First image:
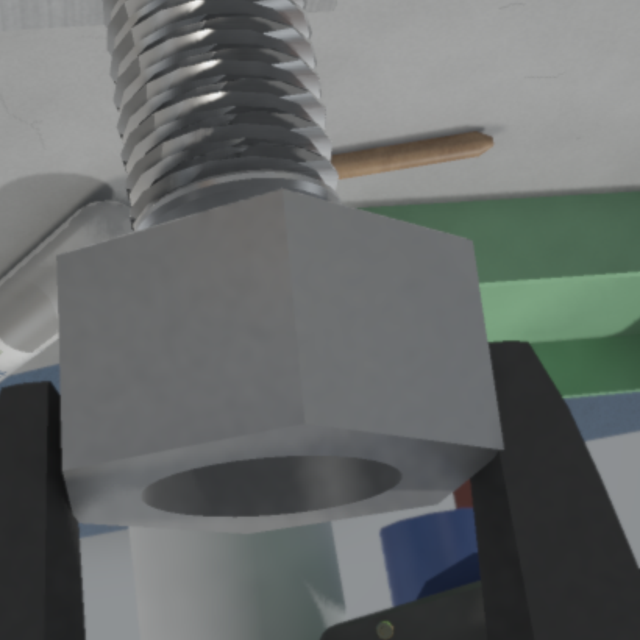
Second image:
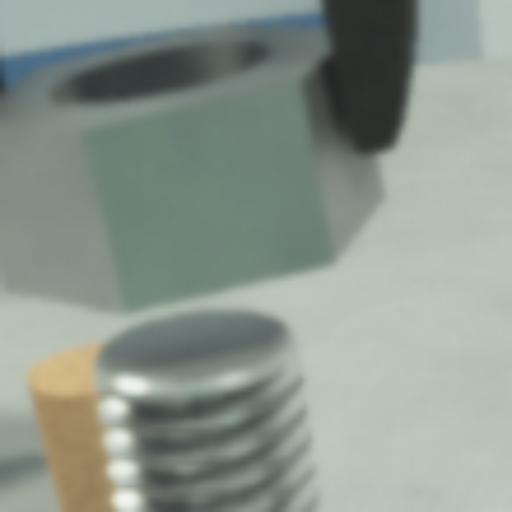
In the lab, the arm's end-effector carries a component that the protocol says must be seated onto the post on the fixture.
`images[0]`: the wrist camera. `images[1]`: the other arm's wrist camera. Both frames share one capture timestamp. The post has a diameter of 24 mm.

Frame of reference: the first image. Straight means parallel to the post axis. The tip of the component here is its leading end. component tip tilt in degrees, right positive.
4
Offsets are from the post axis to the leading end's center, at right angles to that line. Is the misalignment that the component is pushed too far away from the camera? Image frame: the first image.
No
